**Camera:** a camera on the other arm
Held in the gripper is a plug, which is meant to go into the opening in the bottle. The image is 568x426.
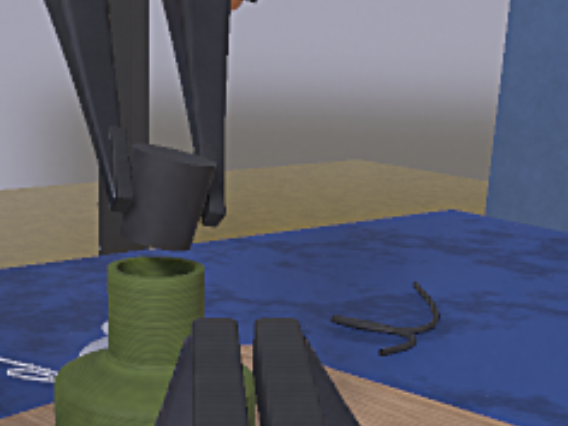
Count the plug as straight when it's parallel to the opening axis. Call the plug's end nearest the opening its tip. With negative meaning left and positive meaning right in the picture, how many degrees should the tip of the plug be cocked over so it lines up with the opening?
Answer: 12°

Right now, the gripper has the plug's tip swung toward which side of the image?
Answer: Left
